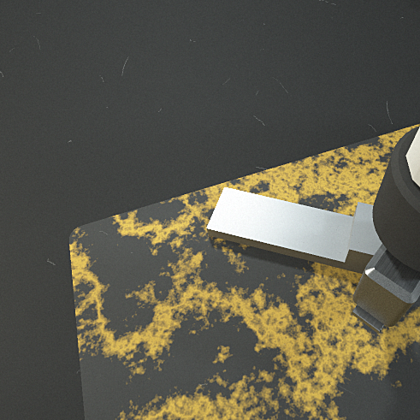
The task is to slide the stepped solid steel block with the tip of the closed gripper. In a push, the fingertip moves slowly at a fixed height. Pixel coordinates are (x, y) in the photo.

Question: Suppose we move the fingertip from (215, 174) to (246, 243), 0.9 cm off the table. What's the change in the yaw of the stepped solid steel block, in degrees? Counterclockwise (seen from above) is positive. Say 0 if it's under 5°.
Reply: 26
